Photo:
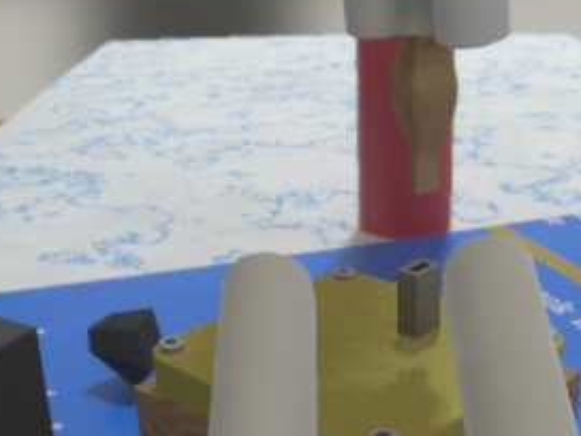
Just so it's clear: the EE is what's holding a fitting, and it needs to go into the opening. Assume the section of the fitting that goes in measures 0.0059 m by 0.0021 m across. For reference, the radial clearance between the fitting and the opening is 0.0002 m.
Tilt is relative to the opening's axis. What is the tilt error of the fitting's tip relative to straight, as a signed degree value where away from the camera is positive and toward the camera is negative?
+3°
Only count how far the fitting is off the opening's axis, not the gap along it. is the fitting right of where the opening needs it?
yes
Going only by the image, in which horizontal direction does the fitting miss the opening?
Rightward
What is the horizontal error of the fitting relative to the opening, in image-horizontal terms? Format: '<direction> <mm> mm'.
right 1 mm
